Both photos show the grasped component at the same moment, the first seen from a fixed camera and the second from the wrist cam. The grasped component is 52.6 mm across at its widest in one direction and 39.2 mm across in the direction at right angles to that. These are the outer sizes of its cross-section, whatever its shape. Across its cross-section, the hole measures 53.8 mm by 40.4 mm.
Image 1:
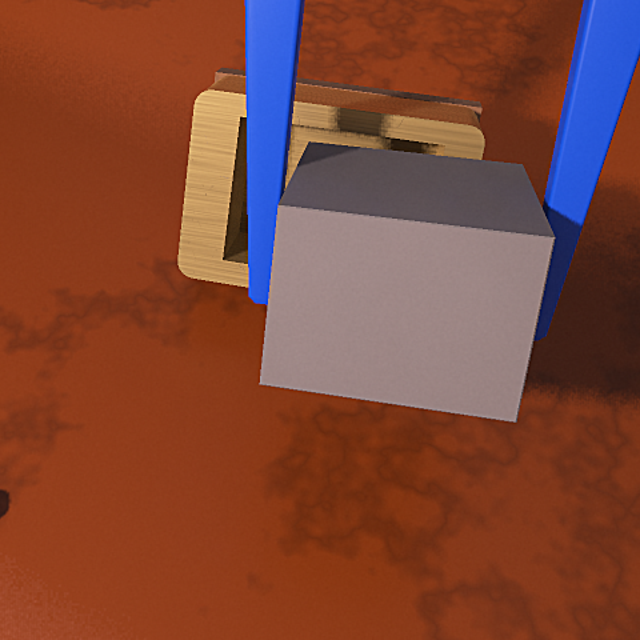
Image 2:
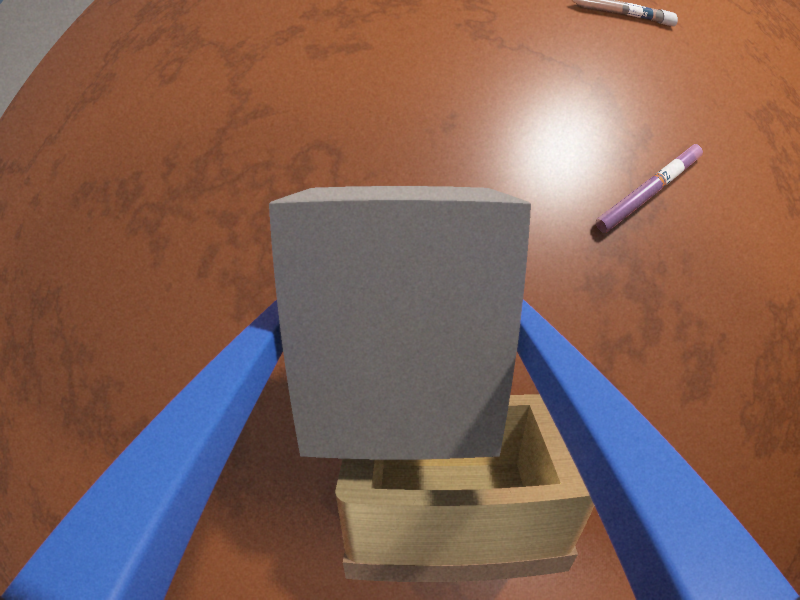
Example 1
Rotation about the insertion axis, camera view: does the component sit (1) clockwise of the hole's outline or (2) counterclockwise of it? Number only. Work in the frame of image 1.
2
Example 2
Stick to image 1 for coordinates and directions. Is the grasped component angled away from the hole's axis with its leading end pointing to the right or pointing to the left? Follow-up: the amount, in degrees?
0 deg
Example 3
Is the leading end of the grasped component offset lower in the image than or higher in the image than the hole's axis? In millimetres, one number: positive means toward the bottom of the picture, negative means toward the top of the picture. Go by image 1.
2.3
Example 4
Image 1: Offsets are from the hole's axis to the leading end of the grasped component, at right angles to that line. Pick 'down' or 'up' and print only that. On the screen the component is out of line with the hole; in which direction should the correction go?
up
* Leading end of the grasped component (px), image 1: (402, 227)
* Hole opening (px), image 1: (329, 205)
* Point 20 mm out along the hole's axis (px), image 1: (323, 224)
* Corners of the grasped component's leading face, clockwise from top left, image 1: (308, 141), (522, 164), (494, 312), (292, 285)
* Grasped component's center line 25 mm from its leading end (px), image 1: (401, 256)
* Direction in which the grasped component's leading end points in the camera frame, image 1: [0.21, -0.35, 0.91]
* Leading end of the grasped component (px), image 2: (399, 416)
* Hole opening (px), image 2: (462, 443)
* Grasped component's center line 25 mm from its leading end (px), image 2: (399, 341)
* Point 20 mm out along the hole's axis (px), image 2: (468, 390)
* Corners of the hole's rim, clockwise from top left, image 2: (381, 405), (529, 404), (560, 483), (371, 488)
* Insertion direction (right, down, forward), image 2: [0.00, 0.94, 0.35]
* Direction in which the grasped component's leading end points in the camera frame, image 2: [0.00, 0.94, 0.34]
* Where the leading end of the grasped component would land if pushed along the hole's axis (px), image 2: (399, 442)
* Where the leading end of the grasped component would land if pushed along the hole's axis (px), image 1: (402, 217)
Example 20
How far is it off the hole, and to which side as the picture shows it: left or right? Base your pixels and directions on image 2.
19.7 mm to the left
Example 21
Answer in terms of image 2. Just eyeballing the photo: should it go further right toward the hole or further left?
It should go further right.
